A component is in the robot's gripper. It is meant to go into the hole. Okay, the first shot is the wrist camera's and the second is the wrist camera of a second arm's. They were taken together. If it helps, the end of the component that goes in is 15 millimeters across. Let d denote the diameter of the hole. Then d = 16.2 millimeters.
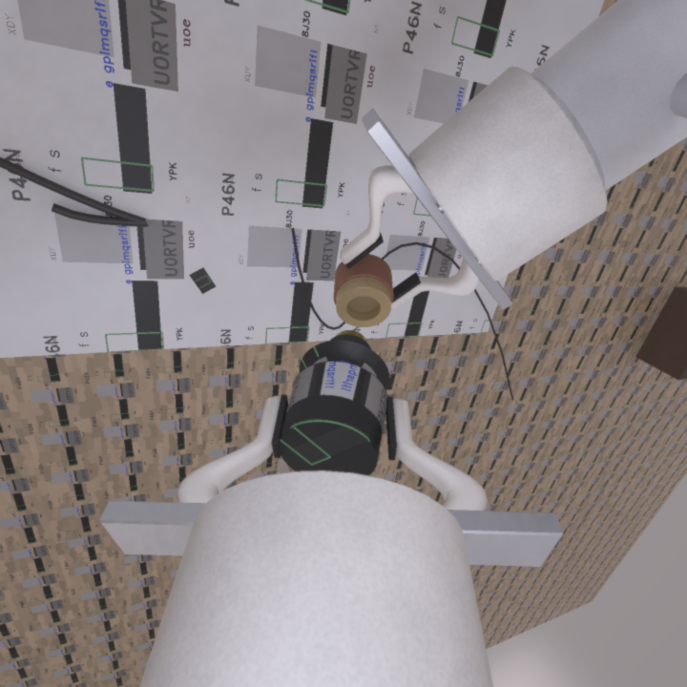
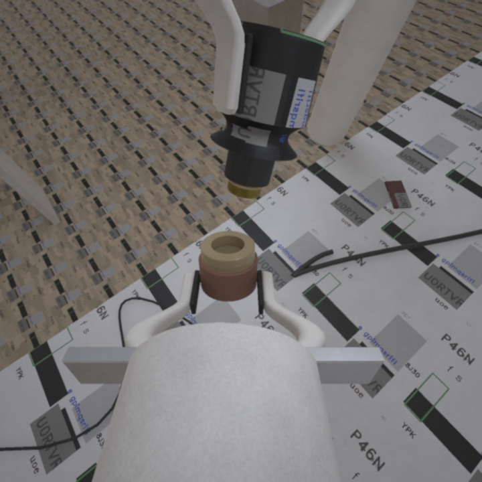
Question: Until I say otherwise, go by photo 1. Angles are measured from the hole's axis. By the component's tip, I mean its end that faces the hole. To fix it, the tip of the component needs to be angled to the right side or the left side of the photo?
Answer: It needs to be angled to the left side.
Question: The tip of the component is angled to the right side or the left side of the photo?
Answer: It is angled to the right side.
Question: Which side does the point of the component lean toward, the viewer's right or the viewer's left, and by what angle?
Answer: The viewer's right, 6°
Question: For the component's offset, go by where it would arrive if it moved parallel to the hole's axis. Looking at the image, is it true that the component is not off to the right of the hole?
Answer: Yes
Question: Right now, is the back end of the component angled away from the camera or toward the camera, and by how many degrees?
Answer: Toward the camera, 10 degrees
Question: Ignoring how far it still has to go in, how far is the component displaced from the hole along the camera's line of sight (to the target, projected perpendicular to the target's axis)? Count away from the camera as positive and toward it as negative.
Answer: -5 mm
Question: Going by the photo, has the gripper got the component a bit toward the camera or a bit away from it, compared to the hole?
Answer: A bit toward the camera, 5 mm.
